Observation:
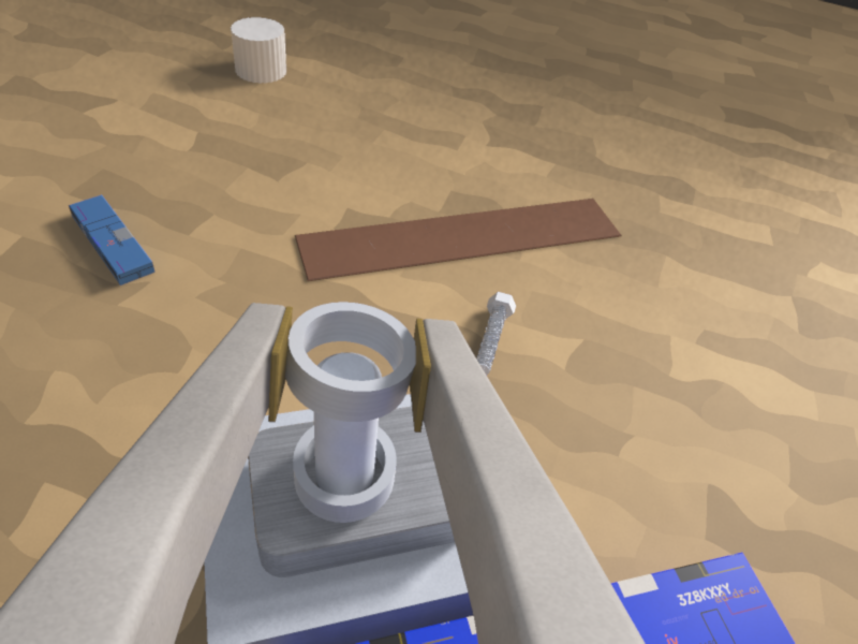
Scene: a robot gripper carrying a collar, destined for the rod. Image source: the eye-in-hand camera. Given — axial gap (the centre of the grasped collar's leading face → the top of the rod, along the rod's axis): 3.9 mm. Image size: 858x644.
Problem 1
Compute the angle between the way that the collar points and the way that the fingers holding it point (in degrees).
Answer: 72°
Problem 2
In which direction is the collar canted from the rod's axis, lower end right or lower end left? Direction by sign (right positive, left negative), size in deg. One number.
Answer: -7
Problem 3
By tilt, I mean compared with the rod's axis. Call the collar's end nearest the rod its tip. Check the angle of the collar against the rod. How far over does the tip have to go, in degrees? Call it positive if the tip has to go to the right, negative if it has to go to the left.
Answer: +7°
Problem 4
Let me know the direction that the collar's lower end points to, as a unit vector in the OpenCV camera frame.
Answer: [-0.22, 0.75, 0.63]
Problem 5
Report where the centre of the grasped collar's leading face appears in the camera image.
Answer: [347, 374]
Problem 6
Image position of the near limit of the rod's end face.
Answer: [346, 396]
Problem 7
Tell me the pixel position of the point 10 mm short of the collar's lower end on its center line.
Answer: [353, 347]
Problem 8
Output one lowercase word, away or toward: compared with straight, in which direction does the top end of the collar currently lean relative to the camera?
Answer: away
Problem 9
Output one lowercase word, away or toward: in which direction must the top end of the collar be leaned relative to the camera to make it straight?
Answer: toward
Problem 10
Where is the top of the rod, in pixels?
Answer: [347, 374]
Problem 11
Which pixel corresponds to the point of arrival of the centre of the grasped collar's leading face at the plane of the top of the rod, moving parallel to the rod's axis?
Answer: [347, 383]
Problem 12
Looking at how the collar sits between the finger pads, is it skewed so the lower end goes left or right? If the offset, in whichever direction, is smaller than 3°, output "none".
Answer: left
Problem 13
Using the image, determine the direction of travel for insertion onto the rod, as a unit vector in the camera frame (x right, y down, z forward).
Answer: [-0.11, 0.68, 0.73]
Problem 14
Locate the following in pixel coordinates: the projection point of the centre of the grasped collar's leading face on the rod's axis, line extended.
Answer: [347, 365]
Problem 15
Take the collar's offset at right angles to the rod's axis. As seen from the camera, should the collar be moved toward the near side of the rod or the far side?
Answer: far
